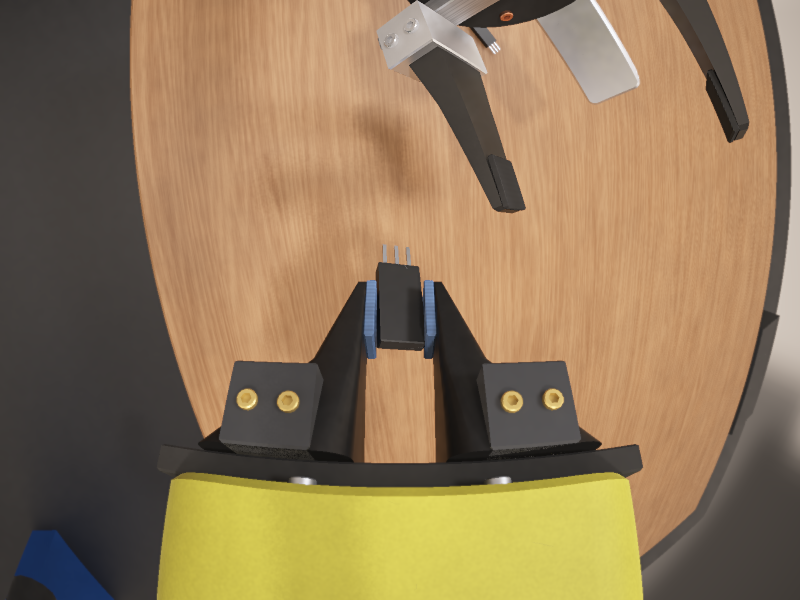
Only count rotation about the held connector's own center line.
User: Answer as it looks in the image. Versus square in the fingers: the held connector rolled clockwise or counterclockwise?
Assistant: clockwise

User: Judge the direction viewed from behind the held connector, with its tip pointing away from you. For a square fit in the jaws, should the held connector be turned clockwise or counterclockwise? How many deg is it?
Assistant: counterclockwise, 13°

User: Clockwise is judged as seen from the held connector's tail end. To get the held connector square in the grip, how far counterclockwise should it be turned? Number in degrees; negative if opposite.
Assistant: 13

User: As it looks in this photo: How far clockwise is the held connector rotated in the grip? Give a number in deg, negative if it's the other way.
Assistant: 13
